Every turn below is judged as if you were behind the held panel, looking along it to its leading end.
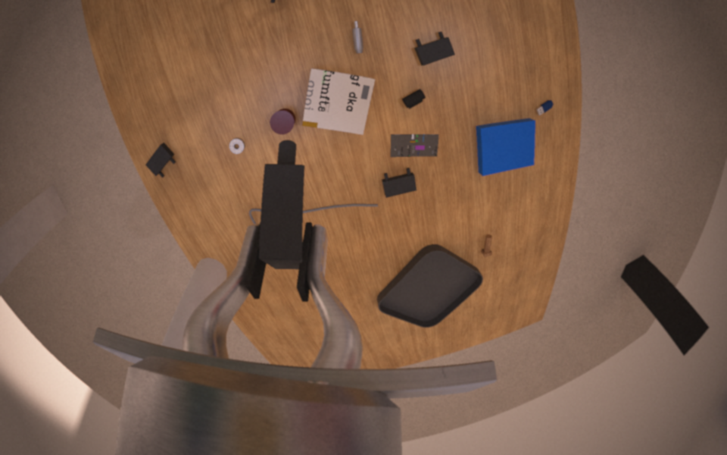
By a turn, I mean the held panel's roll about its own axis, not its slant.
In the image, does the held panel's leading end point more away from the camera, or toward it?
away

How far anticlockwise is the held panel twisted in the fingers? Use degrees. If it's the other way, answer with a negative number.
-11.8
